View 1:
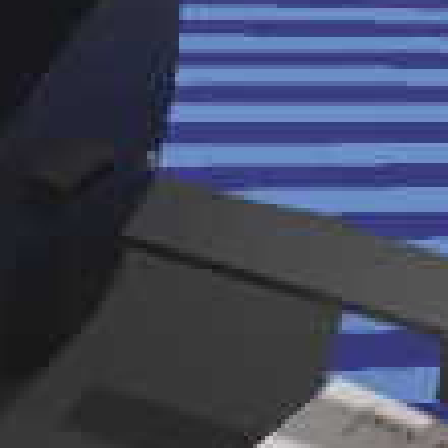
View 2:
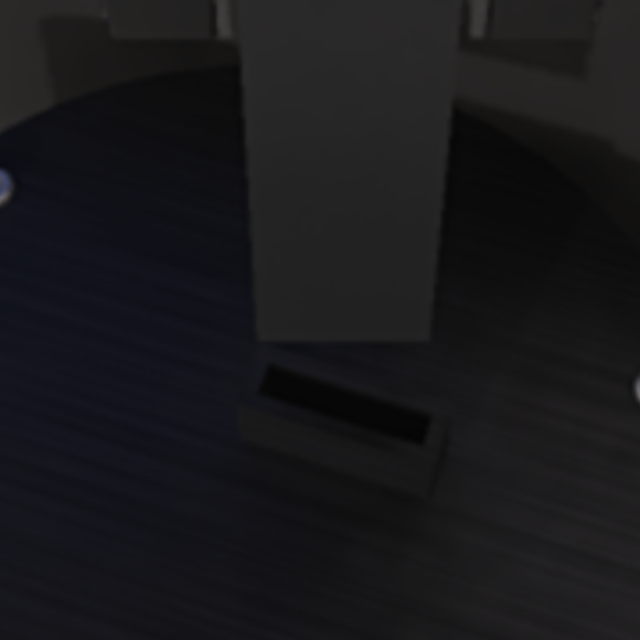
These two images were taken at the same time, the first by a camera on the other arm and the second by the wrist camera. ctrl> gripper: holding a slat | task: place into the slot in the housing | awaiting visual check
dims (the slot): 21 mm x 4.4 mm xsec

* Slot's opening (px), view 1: (91, 182)
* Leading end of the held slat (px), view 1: (140, 209)
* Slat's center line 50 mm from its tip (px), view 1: (358, 271)
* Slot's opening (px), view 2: (344, 403)
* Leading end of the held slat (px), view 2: (343, 328)
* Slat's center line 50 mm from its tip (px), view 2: (347, 95)
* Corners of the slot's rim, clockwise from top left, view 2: (268, 362), (433, 413), (423, 446), (256, 393)
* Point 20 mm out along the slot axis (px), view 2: (346, 328)
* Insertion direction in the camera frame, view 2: [0.00, 0.63, 0.77]
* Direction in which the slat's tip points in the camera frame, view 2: [0.00, 0.63, 0.77]
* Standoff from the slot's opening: 11.3 mm
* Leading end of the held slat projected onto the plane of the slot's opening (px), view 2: (342, 370)
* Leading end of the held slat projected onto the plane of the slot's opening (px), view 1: (94, 196)

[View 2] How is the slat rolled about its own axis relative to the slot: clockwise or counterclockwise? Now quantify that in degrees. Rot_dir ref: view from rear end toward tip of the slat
Counterclockwise, 18°

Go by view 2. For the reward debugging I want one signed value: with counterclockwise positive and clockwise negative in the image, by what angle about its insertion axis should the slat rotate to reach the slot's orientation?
-18°

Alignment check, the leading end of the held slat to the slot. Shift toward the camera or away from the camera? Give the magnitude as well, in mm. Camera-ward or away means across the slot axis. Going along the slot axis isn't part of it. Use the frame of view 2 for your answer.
Toward, 4.3 mm

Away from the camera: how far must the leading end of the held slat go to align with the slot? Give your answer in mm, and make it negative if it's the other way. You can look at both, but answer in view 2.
-4.3
